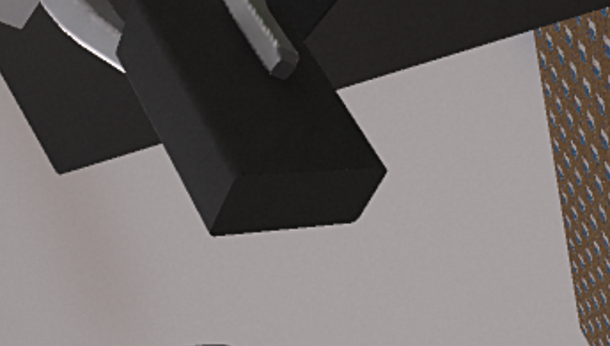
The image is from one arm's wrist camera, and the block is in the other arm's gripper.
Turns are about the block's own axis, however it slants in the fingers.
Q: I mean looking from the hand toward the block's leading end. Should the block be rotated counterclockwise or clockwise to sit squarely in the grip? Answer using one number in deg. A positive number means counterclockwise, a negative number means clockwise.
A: 19.3

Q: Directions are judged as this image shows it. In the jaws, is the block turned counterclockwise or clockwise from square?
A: counterclockwise
